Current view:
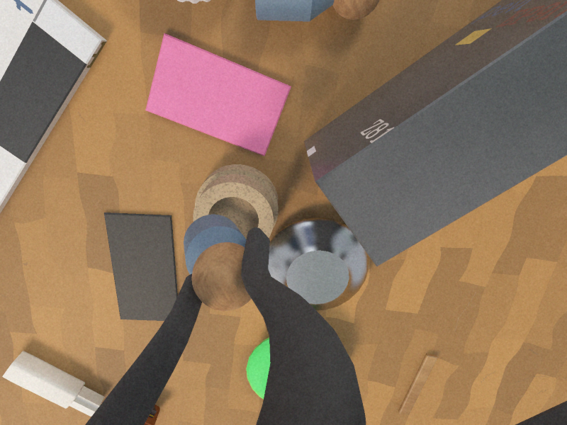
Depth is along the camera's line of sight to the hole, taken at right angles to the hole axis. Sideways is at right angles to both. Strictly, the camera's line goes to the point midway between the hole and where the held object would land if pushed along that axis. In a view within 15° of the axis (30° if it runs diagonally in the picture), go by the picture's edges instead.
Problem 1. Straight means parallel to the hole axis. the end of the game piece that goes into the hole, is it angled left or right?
left

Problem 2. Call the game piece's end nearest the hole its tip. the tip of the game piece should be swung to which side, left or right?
right

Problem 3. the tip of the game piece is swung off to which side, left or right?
left

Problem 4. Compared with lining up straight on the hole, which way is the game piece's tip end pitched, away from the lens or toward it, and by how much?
Away from the lens, 16°

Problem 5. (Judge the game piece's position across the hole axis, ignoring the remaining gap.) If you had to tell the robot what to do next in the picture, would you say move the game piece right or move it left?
I'd say move it right.

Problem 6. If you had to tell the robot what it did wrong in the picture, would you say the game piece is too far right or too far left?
I'd say it's too far left.
